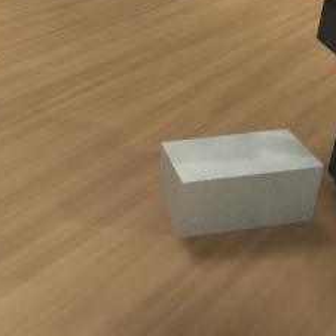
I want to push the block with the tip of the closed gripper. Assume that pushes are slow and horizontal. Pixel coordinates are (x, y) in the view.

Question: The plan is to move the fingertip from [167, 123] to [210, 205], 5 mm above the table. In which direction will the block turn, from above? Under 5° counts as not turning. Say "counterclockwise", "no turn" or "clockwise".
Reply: counterclockwise
